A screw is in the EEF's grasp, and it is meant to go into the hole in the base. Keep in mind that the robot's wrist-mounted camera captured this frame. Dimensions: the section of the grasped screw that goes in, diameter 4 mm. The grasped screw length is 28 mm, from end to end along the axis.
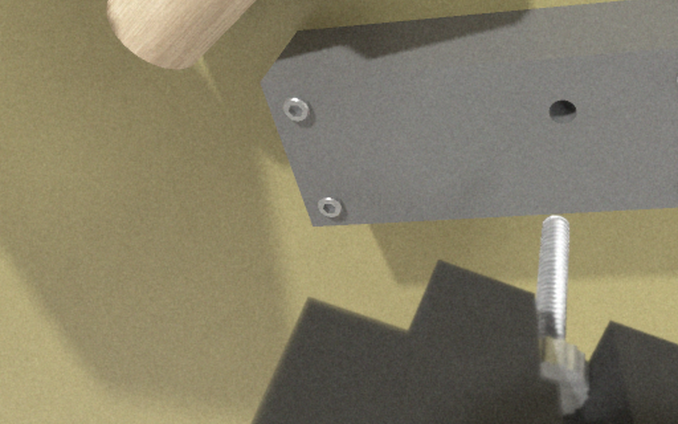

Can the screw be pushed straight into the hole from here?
Yes. It's lined up and straight, so push it straight in.
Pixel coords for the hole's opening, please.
(562, 112)
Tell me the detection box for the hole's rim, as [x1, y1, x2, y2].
[548, 100, 576, 123]
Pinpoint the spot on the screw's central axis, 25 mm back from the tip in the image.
(547, 365)
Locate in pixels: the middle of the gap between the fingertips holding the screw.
(541, 359)
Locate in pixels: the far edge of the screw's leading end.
(555, 235)
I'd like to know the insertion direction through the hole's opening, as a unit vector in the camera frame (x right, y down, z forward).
[0.09, -0.56, 0.82]
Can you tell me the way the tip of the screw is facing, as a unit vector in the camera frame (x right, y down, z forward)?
[0.08, -0.56, 0.82]
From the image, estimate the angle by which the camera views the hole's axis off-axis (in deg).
31.8°
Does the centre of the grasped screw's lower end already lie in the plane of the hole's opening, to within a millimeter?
no
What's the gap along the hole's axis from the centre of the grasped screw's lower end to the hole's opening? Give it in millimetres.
31 mm
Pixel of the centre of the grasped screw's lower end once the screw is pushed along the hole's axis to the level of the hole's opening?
(563, 111)
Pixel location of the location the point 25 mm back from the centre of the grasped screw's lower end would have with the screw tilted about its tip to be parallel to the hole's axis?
(546, 365)
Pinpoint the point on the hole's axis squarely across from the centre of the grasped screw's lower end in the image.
(555, 225)
